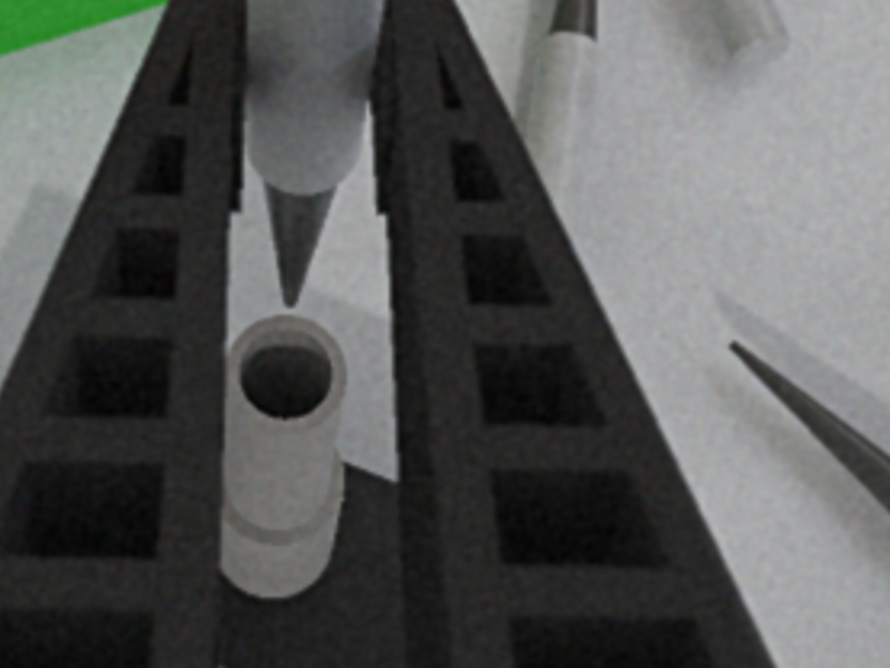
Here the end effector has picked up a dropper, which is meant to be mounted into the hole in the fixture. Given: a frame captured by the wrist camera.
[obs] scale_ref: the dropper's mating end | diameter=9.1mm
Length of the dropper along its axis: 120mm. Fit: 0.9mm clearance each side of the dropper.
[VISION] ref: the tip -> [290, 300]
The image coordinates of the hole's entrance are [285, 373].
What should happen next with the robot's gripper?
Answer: Shift the dropper 8.3 mm toward the viewer. Then push it straight in.
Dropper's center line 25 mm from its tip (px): [296, 219]
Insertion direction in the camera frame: [-0.02, 0.50, 0.87]
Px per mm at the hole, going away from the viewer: 8.4
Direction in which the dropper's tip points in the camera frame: [-0.02, 0.50, 0.87]
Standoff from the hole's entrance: 1.5 mm
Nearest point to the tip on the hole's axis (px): [286, 369]
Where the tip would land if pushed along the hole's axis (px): [290, 305]
